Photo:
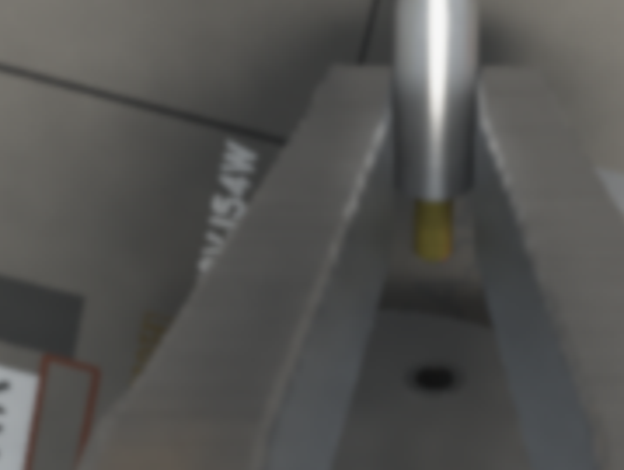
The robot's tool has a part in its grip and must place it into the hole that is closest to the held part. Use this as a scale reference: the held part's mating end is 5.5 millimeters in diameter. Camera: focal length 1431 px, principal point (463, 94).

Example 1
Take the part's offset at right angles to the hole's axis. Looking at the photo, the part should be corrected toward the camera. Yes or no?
No
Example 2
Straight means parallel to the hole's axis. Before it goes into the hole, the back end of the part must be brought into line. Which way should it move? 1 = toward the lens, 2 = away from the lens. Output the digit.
1
